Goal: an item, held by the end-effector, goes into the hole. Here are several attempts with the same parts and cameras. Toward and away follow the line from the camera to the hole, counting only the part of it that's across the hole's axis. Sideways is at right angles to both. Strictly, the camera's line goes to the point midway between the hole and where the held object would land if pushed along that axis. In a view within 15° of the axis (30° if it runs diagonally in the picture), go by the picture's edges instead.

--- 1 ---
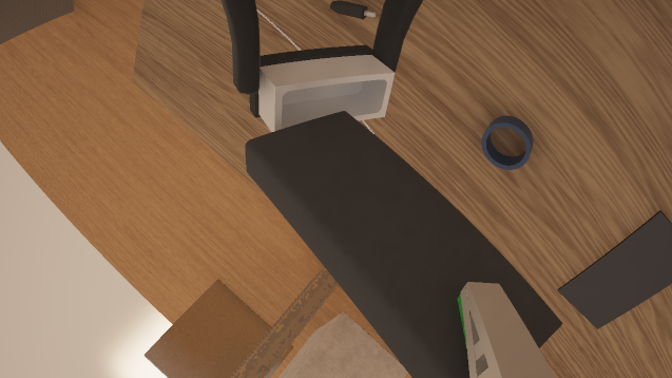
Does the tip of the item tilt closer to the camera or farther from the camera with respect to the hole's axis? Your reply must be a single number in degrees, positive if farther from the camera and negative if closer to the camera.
-5.8
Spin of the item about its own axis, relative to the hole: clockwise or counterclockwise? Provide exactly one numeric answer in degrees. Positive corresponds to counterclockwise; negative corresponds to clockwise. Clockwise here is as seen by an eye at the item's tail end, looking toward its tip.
0.4
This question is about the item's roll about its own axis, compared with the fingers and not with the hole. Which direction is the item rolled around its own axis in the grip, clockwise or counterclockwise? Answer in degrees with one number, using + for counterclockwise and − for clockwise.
0.0
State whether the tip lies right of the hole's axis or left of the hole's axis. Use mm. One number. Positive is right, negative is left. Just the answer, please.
-19
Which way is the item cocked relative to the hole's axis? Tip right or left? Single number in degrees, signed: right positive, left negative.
-6.8
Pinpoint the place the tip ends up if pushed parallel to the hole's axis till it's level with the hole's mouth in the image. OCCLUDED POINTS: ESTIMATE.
[290, 130]

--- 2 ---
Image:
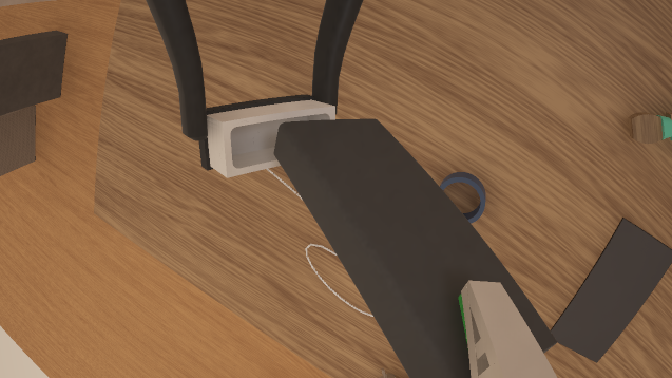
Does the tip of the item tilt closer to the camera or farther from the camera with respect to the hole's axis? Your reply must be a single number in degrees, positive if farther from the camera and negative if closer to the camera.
-2.8
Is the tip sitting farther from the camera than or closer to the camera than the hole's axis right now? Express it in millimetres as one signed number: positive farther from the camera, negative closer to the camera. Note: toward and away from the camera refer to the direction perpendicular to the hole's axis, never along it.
11
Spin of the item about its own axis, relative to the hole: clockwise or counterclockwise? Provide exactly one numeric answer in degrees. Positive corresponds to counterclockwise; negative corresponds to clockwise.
-1.9
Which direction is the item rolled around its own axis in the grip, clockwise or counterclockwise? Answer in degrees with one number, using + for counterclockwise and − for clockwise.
-9.0
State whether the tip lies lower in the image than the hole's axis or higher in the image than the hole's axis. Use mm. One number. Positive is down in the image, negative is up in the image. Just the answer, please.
-7
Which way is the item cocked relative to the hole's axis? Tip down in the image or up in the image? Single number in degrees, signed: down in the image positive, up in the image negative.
-20.7
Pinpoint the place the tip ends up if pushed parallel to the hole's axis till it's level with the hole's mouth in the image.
[312, 130]

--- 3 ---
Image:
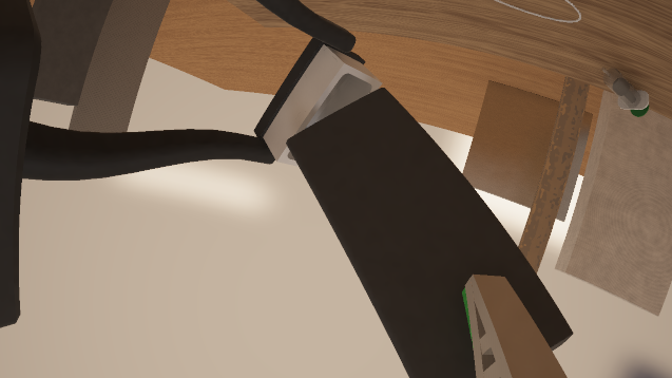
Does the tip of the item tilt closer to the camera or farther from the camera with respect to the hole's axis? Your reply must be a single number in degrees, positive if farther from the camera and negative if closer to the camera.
2.1
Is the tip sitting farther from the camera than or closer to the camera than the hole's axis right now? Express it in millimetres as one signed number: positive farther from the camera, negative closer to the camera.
-3
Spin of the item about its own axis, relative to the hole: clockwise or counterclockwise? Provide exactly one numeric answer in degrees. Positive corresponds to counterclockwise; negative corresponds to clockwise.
-32.6
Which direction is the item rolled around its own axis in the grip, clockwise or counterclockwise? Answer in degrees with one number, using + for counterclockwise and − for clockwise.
27.4
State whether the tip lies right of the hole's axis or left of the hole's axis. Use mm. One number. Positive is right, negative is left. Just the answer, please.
3
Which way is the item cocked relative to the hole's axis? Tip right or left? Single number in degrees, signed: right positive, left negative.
1.1
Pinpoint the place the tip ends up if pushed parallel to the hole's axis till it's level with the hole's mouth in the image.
[331, 113]
